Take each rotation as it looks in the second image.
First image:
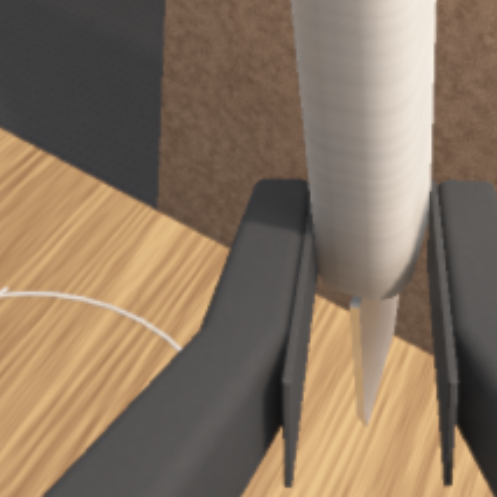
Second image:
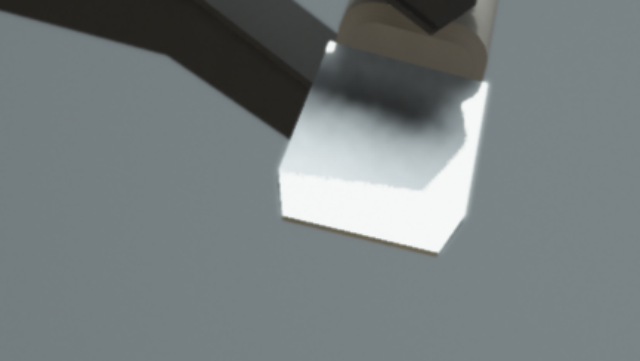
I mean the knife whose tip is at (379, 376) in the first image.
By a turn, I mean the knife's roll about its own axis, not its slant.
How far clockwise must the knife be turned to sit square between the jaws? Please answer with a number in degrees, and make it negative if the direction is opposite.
15
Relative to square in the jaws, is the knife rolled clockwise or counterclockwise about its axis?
Counterclockwise
